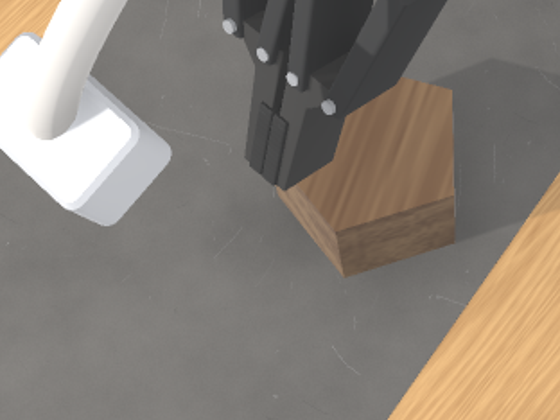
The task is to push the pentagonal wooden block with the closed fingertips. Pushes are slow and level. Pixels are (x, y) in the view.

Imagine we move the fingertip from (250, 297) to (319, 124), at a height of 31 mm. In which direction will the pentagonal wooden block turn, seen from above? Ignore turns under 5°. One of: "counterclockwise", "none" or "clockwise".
clockwise
